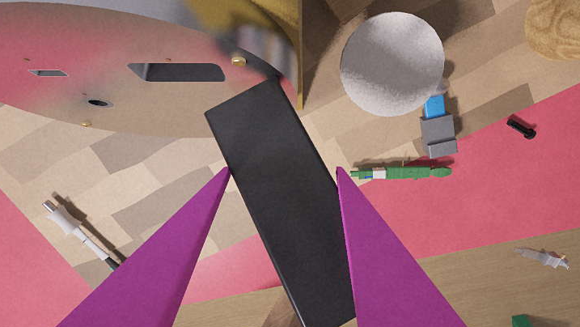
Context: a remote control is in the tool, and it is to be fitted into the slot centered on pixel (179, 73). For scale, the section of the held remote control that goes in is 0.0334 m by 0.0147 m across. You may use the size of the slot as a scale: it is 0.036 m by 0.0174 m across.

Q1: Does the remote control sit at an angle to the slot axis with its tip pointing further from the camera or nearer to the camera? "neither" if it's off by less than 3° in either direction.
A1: Further
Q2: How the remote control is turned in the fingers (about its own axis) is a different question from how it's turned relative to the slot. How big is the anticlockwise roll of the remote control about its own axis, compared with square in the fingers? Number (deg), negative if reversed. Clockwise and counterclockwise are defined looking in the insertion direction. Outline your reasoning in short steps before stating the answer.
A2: Across its tip, its midline runs from (208,119) to (278,82)
Square in the fingers, that would run from (207,117) to (279,84)
So it's rolled about 6° anticlockwise
So: 6
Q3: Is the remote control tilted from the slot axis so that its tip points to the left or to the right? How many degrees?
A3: 25° left
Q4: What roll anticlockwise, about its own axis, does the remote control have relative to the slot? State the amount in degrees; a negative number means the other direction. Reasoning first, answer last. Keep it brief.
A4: Across its tip, its midline runs from (208,119) to (278,82)
Matched to the slot, that would run from (207,117) to (279,83)
So it's rolled about 5° anticlockwise
So: 5
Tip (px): (243,100)
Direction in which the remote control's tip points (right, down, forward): [-0.47, -0.83, 0.30]
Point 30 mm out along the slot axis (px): (171,144)
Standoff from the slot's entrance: 8.4 mm
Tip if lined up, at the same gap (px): (177,92)
